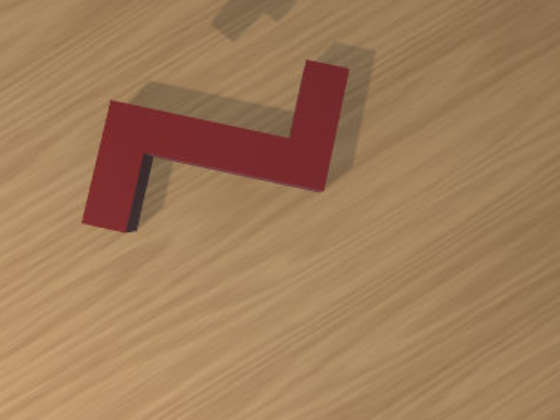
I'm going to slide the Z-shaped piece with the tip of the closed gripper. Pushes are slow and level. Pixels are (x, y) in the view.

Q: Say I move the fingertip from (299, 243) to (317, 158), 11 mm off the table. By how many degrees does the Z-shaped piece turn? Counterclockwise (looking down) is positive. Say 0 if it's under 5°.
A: 15
